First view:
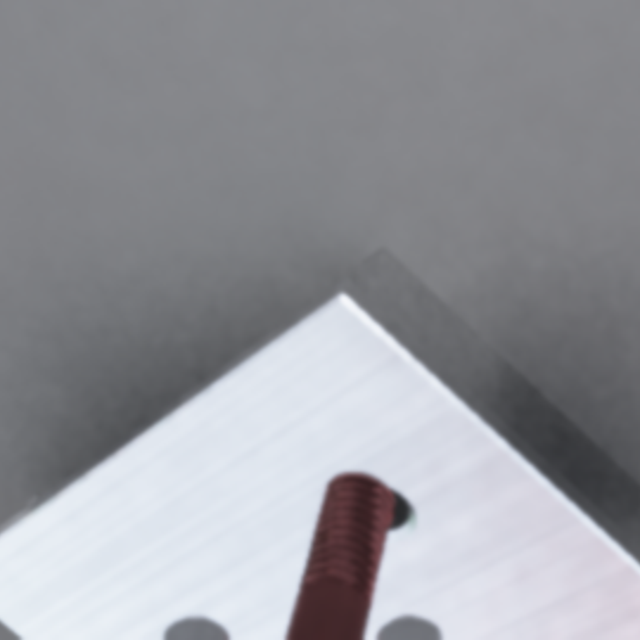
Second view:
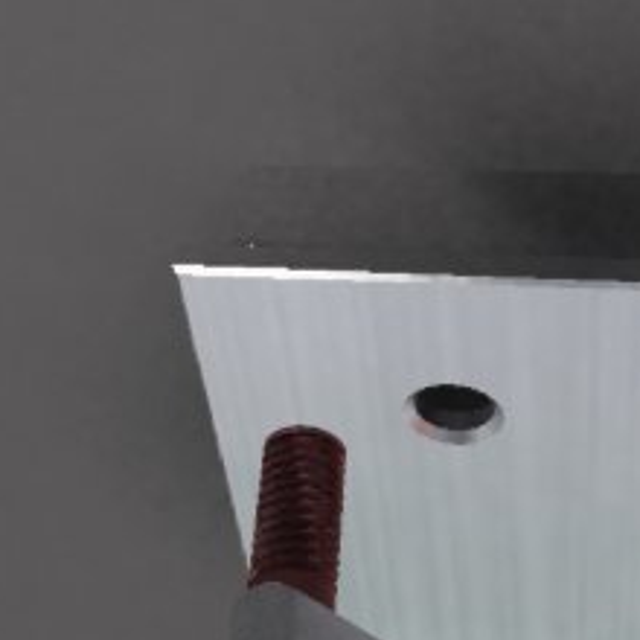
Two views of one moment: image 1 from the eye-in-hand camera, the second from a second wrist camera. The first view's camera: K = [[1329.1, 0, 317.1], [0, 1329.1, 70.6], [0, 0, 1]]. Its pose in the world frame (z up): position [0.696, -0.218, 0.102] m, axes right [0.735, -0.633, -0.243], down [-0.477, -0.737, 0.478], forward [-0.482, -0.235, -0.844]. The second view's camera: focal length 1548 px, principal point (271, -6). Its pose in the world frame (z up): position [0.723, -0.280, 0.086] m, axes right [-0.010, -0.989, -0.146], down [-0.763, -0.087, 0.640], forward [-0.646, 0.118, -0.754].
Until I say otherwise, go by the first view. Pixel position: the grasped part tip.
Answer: (360, 494)
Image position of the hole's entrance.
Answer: (376, 513)
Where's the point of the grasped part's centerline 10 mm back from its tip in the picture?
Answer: (335, 595)
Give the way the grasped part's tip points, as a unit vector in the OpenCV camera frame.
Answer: [0.22, -0.52, 0.82]
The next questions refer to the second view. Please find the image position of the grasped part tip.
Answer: (305, 447)
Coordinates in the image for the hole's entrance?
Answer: (453, 415)
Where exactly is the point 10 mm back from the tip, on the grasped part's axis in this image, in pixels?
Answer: (292, 580)
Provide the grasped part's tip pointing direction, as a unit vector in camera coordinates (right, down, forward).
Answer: [0.10, -0.66, 0.75]
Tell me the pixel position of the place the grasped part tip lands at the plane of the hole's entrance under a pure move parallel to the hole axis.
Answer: (324, 322)
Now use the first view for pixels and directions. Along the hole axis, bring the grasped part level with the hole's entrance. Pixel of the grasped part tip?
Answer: (387, 403)
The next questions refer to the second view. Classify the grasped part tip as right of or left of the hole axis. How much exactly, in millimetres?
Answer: 10.6 mm left
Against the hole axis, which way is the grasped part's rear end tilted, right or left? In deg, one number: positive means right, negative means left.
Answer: 3
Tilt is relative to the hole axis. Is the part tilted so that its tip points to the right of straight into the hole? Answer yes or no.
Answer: no
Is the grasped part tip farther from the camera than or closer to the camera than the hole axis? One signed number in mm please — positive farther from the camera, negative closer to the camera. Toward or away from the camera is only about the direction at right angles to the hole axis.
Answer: -9.6
